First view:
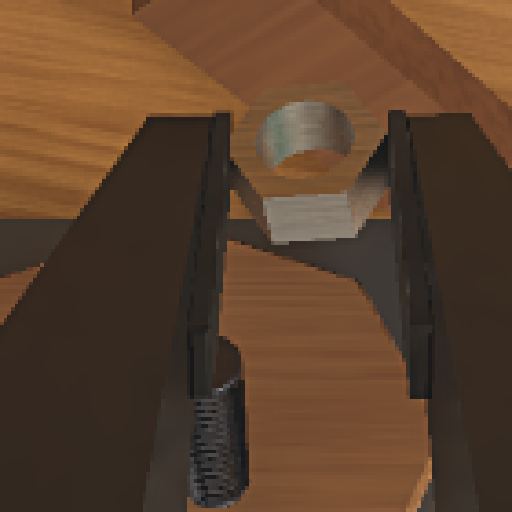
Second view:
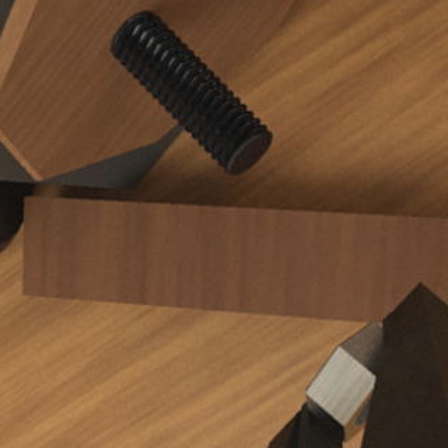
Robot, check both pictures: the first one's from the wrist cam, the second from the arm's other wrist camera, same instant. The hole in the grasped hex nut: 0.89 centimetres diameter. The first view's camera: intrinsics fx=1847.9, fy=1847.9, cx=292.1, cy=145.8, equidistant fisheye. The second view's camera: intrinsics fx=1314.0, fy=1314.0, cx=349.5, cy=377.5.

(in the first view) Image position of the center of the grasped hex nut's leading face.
(313, 186)
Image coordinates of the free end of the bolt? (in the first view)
(205, 362)
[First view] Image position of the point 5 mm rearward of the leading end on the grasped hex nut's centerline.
(306, 151)
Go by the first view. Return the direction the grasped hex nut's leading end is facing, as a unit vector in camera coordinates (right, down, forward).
[0.13, 0.63, 0.76]
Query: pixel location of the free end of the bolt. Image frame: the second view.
(251, 154)
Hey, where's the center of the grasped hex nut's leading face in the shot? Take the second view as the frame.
(339, 364)
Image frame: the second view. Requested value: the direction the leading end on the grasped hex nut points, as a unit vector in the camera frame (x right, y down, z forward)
[-0.74, -0.63, 0.23]
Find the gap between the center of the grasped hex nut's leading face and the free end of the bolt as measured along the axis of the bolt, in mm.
27
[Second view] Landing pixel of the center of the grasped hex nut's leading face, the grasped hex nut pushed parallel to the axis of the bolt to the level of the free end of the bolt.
(199, 218)
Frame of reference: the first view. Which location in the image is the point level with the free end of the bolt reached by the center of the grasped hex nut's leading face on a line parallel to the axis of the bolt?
(313, 356)
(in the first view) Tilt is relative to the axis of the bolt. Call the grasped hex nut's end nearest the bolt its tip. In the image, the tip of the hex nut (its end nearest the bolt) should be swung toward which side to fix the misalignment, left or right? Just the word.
left
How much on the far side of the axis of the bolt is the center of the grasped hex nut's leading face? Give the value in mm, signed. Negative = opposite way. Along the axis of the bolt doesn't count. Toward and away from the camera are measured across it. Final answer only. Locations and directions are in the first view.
0
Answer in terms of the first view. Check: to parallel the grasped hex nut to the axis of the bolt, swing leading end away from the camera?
no
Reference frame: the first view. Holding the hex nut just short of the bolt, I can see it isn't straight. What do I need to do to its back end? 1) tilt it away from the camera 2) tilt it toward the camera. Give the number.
1
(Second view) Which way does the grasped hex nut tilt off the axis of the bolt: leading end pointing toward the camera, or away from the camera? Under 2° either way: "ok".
away
